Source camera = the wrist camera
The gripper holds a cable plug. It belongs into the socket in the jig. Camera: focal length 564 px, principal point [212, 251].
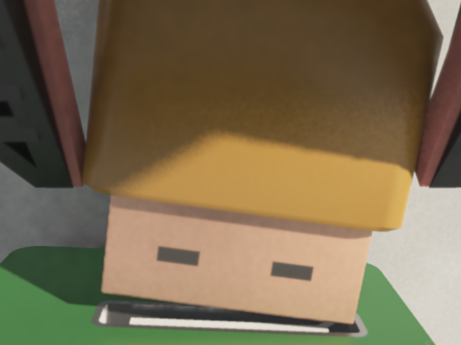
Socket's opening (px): [229, 318]
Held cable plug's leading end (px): [227, 303]
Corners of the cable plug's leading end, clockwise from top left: [106, 282], [345, 313], [353, 325], [100, 293]
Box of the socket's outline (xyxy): [98, 303, 361, 333]
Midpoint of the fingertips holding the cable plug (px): [250, 172]
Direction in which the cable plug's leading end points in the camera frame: [-0.14, 0.97, 0.22]
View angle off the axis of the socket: 62°
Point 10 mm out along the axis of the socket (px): [235, 238]
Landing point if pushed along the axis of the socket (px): [226, 316]
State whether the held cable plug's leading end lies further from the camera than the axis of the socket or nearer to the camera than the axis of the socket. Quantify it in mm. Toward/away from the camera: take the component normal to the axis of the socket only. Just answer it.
0.4 mm further
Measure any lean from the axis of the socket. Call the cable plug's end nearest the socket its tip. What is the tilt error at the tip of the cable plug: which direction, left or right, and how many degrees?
Left, 5°
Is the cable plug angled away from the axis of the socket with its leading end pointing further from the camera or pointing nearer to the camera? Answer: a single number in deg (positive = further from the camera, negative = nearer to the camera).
-8
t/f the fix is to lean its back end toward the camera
true
